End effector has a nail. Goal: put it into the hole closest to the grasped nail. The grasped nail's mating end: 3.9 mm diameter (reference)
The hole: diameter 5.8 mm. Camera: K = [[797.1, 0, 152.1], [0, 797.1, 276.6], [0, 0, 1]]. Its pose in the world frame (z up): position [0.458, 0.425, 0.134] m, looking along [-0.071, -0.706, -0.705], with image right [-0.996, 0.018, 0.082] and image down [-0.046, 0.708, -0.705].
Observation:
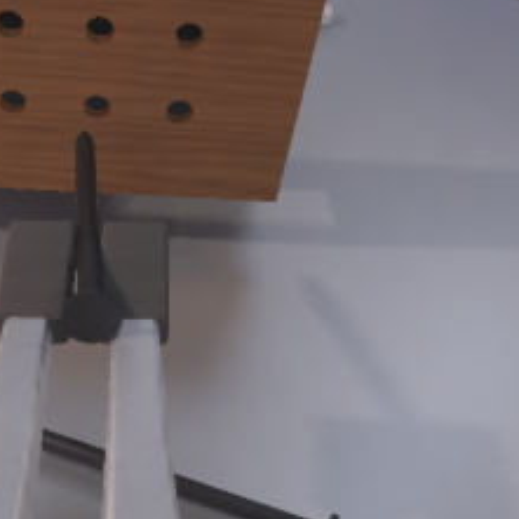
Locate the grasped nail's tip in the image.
[84, 131]

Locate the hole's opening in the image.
[96, 107]

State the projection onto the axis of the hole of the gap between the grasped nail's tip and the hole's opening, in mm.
11.2 mm

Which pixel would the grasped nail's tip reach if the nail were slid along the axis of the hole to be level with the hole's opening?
[86, 101]

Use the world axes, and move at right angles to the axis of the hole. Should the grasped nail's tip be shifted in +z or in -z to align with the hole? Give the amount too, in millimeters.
-z, 1.3 mm

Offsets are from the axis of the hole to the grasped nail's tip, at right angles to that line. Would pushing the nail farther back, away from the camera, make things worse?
No

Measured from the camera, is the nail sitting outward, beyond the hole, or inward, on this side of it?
Inward

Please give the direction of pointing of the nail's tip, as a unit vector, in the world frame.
[0.05, -0.98, -0.20]

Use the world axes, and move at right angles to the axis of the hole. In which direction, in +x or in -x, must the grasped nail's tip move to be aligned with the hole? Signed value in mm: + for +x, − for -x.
-2.3

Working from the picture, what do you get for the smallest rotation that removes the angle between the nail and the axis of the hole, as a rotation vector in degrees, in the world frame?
[-12, 0, -3]

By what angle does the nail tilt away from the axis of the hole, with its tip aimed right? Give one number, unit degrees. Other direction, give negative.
-3

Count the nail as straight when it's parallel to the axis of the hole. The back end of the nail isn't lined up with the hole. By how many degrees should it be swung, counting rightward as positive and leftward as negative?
-3°

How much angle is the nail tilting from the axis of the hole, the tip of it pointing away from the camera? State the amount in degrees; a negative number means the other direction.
12

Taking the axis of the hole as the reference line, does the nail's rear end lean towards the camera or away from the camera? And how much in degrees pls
Towards, 12°

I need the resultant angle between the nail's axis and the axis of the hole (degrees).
12°

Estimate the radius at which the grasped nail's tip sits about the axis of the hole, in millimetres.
2.6 mm
